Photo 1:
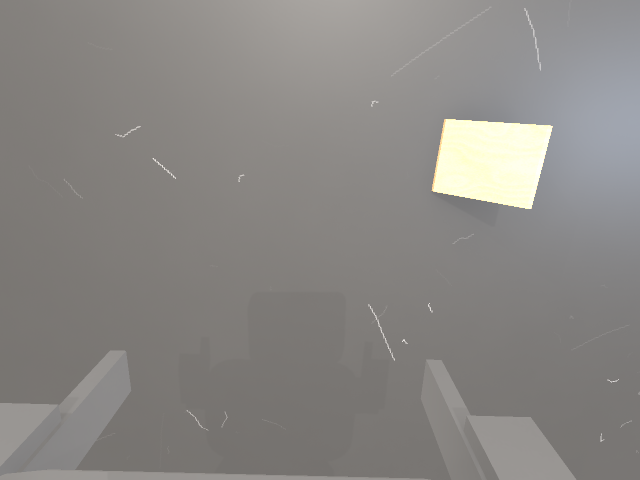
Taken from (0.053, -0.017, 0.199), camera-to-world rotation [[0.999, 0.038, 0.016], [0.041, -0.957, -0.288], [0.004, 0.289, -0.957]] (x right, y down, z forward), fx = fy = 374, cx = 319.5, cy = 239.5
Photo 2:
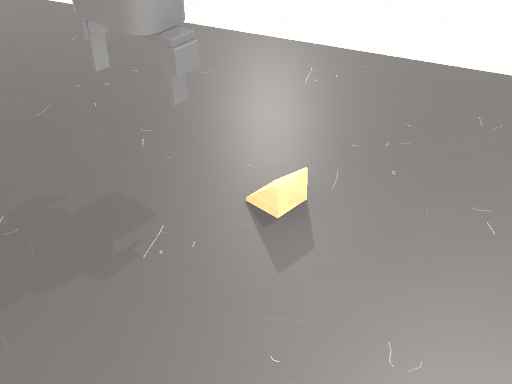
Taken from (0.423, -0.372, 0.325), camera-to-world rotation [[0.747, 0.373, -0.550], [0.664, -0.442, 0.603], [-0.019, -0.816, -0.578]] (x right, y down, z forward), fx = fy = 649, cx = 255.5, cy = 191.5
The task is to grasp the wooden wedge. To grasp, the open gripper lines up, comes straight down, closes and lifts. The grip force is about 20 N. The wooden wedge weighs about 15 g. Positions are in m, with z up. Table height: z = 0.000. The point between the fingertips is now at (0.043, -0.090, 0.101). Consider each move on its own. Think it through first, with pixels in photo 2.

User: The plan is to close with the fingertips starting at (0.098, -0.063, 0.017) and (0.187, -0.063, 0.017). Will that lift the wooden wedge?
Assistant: Open fingertips: (217, 184) and (300, 227)
Their height above the table: 0.017 m
Way in: clear.
Between the pads: nothing. They close 0.007 m to the side of it.
Answer: No

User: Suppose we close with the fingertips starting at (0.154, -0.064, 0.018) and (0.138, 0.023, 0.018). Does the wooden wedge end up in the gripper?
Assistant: Open fingertips: (266, 210) and (317, 157)
Their height above the table: 0.018 m
Way in: clear.
The fingers overlap it by 0.014 m from their tips.
Width at the pads: 0.037 m
Once gripped, the pads press on it head-on.
Weight: about 15 g
Center of mass: (280, 191), 0.009 m horizontally from the middle of where it's gripped
The pads can hold that.
Answer: Yes.
